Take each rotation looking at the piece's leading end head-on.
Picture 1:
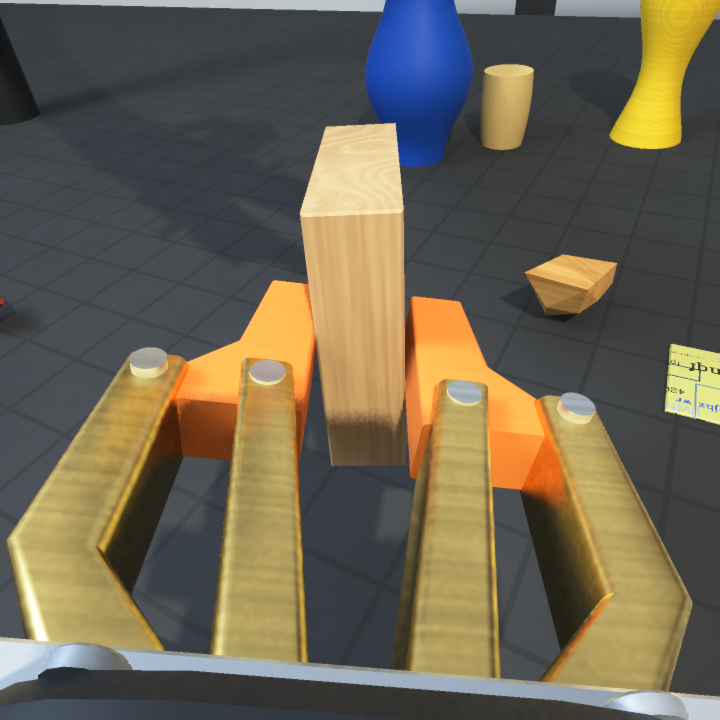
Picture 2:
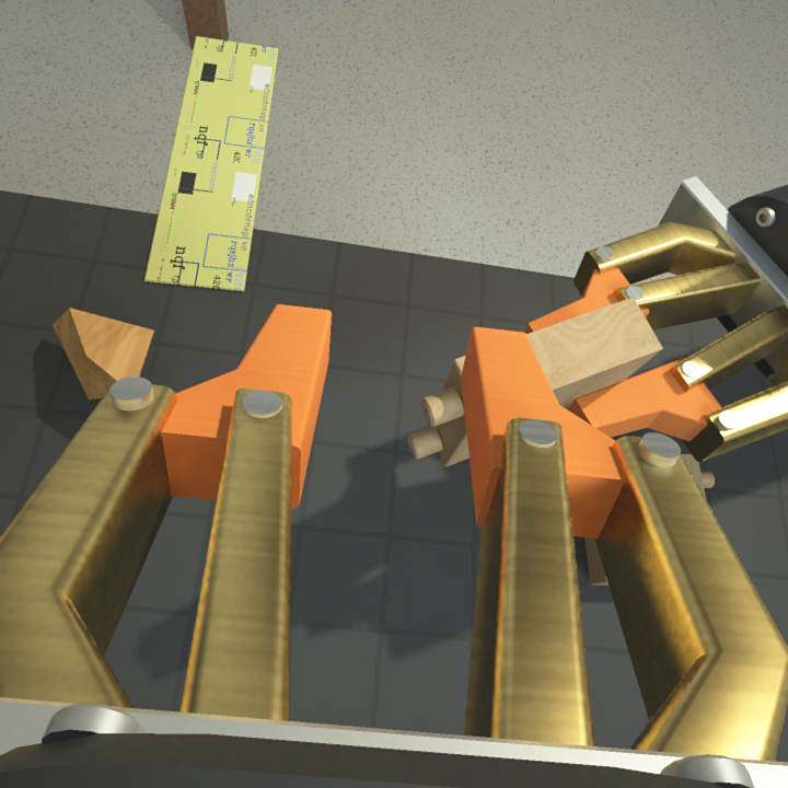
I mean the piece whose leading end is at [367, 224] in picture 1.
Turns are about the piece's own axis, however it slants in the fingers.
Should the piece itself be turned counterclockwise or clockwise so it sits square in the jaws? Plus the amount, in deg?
Counterclockwise, 10°

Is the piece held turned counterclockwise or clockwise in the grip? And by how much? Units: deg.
Clockwise, 10°

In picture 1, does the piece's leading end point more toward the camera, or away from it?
Away
